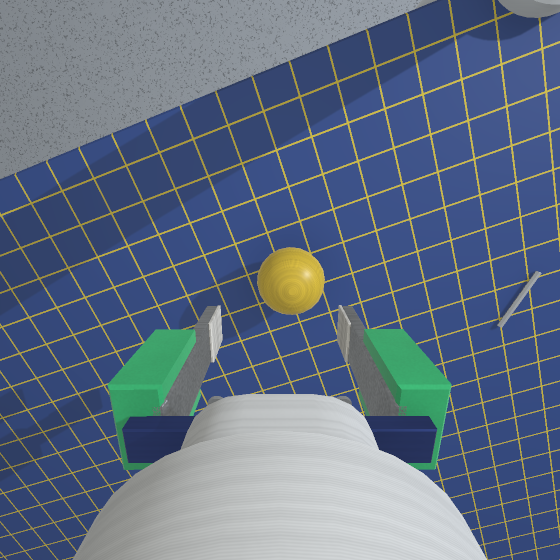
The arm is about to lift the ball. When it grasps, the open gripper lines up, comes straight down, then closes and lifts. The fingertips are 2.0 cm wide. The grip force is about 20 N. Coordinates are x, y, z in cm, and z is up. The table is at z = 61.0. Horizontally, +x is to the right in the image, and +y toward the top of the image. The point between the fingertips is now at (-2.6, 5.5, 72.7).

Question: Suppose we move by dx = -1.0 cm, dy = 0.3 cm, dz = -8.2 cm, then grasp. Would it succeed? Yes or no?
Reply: No
